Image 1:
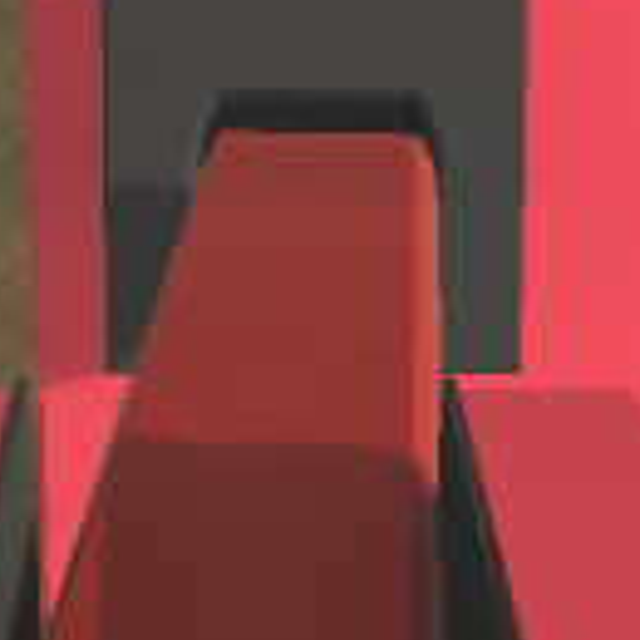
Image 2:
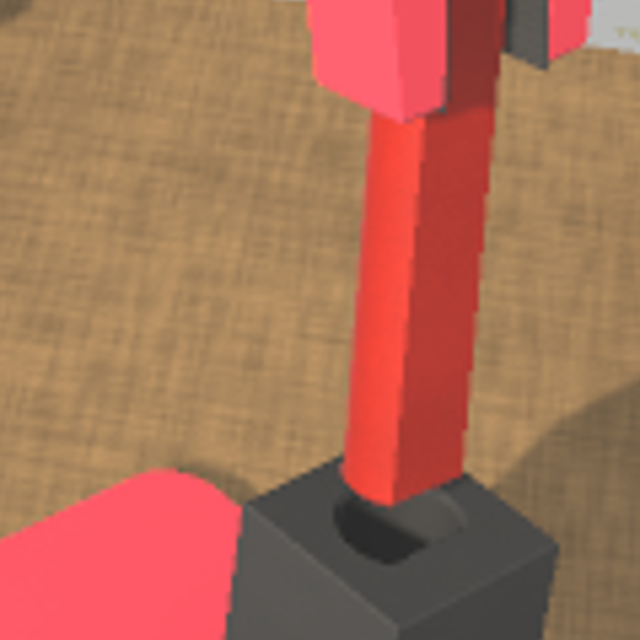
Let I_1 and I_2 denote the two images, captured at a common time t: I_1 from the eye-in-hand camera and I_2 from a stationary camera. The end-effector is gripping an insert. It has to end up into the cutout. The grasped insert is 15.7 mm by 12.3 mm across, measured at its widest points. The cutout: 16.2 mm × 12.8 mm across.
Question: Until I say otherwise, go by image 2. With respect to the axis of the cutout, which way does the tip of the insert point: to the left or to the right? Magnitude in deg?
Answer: 4 deg right
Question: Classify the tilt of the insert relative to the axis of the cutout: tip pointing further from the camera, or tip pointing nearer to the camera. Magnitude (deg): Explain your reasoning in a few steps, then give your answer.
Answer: If it were straight, the insert would be seen about 51° from end-on
It's seen about 60° from end-on
Its tail end leans 60 - 51 = 9° further from the camera, so its tip points nearer to the camera
=> 9 deg nearer
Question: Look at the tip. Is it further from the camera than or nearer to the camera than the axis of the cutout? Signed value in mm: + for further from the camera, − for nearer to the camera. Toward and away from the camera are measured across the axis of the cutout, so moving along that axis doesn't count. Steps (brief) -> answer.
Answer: Tip at [402, 482], cutout at [401, 522]
Gap along the axis ≈ 6.0 mm
Pushed straight in, it lands at [396, 518]
Its miss has a component of 2.9 px further from the camera
Scale that way ≈ 4.97 px/mm
Offset = 2.9 / 4.97 = 0.6 mm
=> +0.6
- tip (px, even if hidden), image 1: [319, 193]
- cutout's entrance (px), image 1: [315, 168]
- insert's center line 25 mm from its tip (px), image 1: [299, 317]
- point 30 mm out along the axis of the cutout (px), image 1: [335, 229]
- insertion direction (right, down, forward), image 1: [0.00, -0.32, 0.95]
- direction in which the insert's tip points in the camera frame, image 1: [0.08, -0.47, 0.88]
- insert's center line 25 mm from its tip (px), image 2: [416, 309]
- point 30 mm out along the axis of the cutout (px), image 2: [432, 339]
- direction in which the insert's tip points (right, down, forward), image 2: [-0.05, 0.93, 0.37]
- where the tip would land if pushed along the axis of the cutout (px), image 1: [316, 182]
